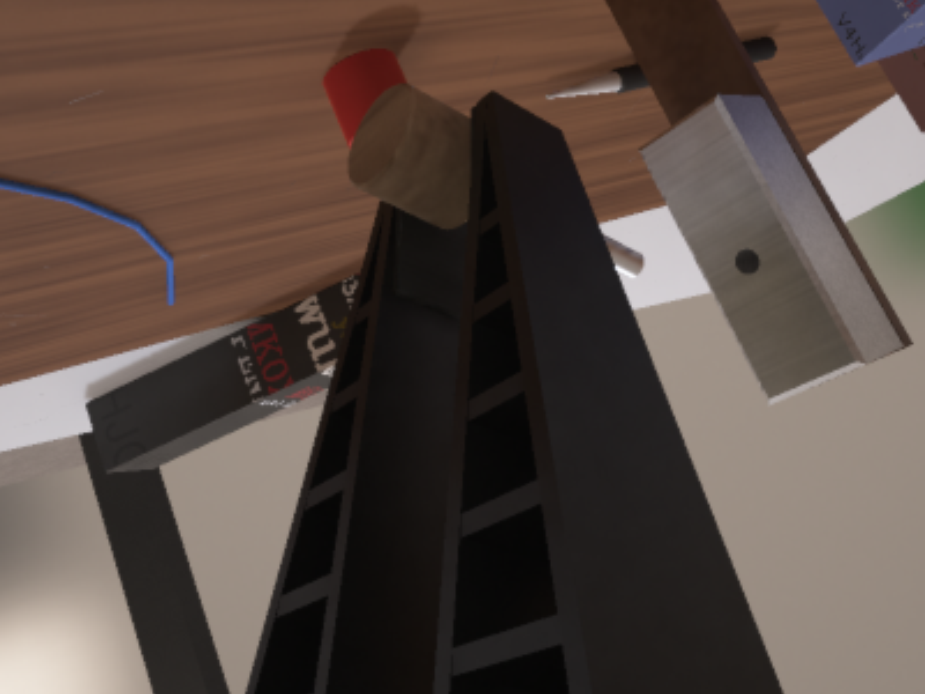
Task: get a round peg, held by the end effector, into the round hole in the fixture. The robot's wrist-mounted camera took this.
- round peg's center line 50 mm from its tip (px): (385, 137)

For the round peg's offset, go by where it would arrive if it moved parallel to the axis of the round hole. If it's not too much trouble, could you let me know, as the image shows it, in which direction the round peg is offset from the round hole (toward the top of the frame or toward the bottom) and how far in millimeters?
Toward the top of the frame, 3 mm

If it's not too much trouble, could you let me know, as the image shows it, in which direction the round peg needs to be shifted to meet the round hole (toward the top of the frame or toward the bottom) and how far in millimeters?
Toward the bottom of the frame, 3 mm
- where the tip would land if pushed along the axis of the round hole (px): (739, 245)
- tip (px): (634, 265)
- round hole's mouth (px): (747, 261)
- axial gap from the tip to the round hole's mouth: 38 mm

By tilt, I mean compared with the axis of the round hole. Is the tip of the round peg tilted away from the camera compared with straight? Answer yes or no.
no
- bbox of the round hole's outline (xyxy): [735, 249, 759, 274]
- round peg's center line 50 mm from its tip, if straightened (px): (423, 304)
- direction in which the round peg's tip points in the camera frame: [0.79, 0.39, 0.47]

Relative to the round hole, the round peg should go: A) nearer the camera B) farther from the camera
A

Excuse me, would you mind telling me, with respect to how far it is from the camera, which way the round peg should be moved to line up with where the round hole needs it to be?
Nearer the camera
